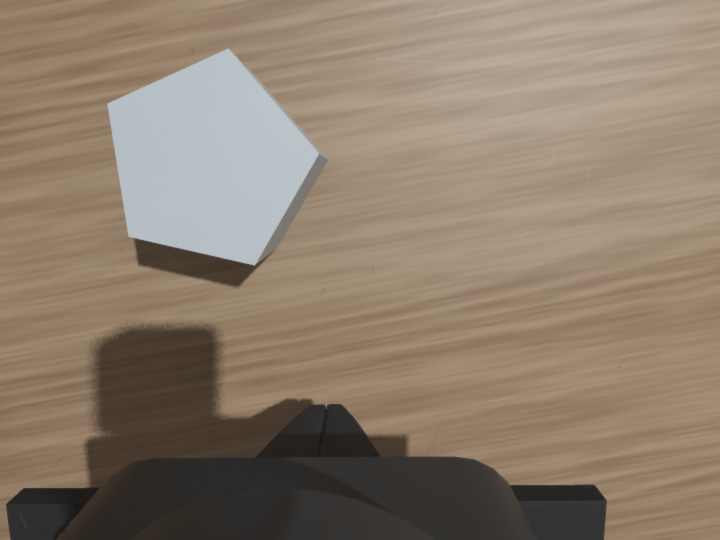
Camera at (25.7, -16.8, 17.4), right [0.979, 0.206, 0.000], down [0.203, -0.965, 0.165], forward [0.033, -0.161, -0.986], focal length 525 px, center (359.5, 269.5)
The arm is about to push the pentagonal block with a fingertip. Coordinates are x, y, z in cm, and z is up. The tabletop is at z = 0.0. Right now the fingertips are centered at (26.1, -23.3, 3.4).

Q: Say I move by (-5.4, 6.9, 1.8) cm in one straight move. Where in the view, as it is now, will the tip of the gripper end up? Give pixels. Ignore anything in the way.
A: (143, 121)

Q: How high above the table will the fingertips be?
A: 5.2 cm

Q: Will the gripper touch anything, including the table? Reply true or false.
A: false

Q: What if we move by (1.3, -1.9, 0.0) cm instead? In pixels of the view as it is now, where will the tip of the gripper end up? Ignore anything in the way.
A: (359, 484)

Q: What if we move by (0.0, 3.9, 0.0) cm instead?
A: (354, 283)

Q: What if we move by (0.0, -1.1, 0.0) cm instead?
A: (318, 451)

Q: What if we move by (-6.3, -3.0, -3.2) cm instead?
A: (138, 418)
